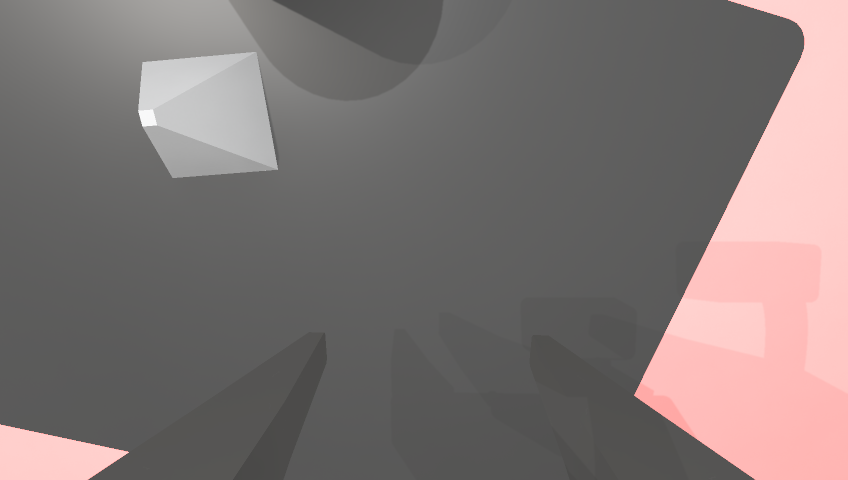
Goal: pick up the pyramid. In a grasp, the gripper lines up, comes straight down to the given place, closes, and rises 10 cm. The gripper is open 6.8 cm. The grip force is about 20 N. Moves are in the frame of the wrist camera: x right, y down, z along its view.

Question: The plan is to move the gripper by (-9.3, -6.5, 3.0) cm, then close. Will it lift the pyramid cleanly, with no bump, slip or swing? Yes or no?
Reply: No
